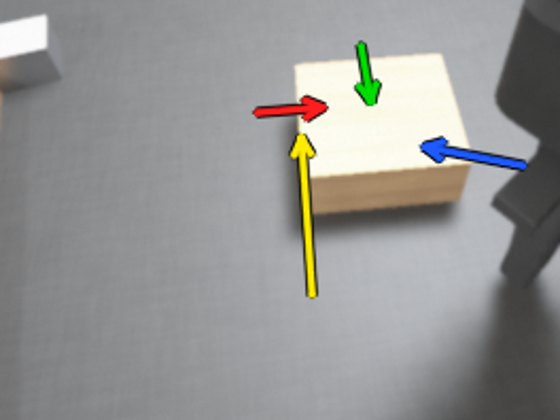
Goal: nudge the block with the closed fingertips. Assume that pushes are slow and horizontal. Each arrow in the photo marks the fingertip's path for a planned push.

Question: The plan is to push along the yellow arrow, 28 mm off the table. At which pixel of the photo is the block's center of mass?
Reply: [376, 131]

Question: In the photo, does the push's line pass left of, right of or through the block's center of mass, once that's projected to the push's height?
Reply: Left of it

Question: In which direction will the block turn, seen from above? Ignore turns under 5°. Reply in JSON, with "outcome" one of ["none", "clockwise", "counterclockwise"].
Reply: {"outcome": "clockwise"}
